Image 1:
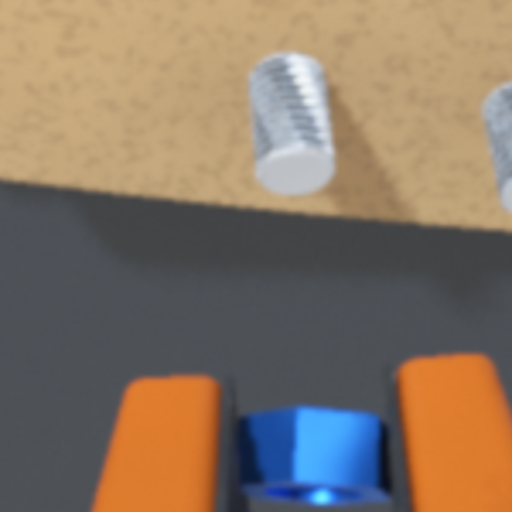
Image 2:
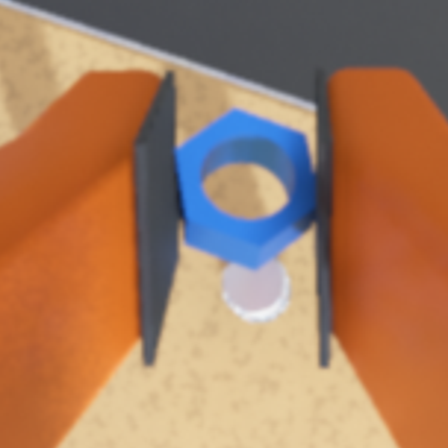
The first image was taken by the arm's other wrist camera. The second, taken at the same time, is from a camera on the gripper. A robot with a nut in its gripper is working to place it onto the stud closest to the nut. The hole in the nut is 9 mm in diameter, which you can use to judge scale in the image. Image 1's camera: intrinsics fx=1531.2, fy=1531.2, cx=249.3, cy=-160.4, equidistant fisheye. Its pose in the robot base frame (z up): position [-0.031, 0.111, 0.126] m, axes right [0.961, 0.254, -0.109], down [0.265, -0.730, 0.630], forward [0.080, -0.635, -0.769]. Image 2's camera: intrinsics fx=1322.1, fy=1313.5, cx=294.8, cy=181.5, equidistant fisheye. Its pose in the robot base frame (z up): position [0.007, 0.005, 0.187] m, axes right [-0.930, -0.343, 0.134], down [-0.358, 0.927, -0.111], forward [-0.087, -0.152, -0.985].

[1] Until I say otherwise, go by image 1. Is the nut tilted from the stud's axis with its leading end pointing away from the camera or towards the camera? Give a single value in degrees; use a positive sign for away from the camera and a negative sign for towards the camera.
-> -15
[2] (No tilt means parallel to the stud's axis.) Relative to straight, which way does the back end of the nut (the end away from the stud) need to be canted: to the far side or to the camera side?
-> Camera side
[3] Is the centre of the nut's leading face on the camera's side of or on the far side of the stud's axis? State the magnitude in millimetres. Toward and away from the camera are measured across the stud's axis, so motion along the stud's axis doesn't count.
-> far side, 5.6 mm
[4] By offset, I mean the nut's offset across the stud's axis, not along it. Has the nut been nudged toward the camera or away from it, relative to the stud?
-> Away from it
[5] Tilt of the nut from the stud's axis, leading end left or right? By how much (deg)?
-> right, 8°
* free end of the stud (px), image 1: (295, 173)
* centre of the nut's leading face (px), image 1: (317, 422)
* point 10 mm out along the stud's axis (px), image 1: (303, 259)
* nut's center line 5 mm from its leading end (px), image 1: (314, 474)
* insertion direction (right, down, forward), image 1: [-0.06, -0.67, 0.74]
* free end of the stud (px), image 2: (254, 282)
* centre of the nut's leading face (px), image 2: (242, 203)
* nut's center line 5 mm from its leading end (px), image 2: (246, 183)
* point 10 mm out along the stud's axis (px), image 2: (249, 274)
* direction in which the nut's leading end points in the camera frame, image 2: [-0.11, 0.41, 0.91]
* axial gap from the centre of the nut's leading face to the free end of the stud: 24.5 mm
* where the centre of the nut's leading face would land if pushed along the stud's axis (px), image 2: (255, 235)
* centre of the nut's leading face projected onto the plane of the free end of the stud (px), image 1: (297, 205)
